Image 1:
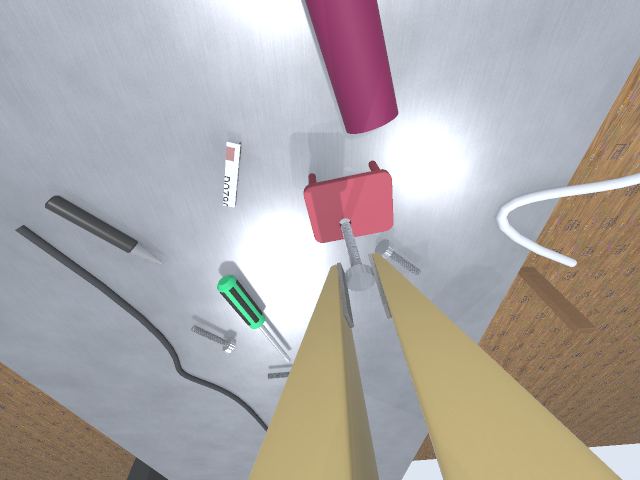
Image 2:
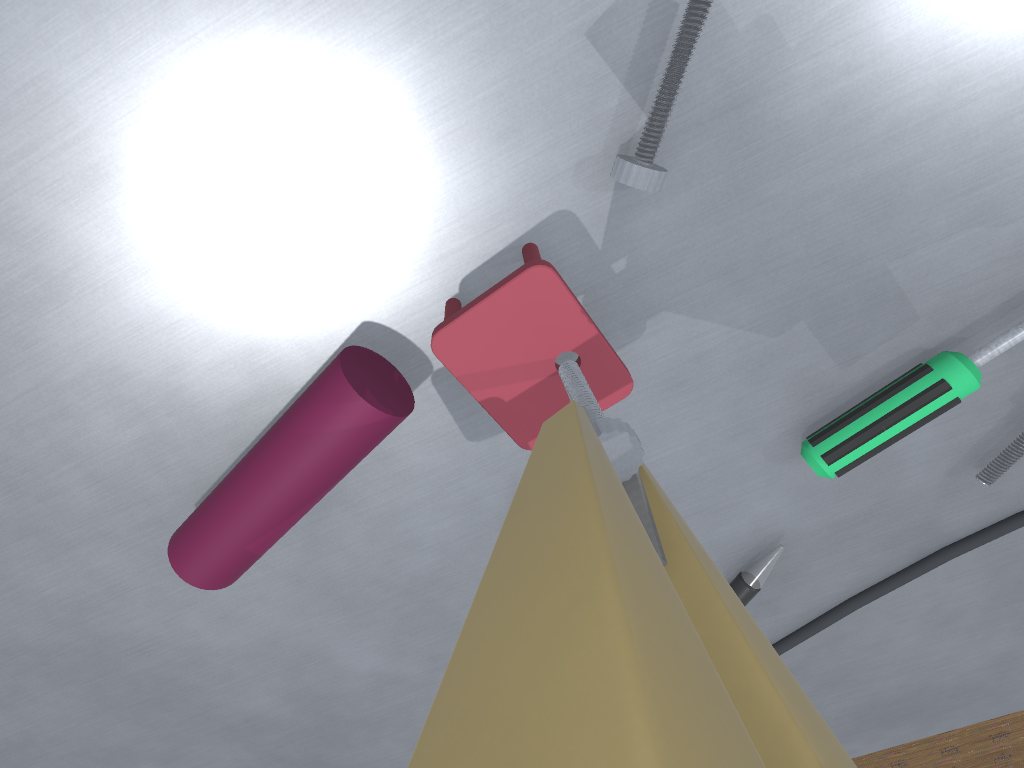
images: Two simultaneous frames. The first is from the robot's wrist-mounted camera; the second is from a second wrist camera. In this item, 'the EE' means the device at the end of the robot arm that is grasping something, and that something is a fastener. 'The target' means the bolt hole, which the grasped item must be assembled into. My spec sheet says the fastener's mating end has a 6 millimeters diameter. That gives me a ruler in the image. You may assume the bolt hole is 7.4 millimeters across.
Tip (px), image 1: (345, 225)
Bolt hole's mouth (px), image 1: (345, 223)
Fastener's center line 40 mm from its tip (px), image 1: (359, 276)
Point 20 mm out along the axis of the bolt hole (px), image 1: (349, 243)
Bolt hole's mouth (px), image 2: (568, 362)
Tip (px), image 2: (568, 369)
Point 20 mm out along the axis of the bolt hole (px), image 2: (579, 402)
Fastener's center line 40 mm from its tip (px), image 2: (606, 449)
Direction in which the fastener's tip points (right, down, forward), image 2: [-0.12, -0.46, 0.88]
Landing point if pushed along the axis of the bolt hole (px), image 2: (566, 363)
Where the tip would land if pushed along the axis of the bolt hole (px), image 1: (345, 222)
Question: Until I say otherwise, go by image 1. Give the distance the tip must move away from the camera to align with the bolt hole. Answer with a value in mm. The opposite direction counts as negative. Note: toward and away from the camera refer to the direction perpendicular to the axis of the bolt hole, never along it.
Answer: 0
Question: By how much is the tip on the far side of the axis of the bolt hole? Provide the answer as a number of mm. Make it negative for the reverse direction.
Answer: 0
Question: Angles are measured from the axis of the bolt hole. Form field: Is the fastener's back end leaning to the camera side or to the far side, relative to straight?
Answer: The back end leans 6° to the far side.
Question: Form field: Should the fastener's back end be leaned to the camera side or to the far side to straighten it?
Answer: The back end should be leaned 6° to the camera side.
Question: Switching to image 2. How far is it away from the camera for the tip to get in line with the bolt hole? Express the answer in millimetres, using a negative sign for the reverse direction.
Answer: 0
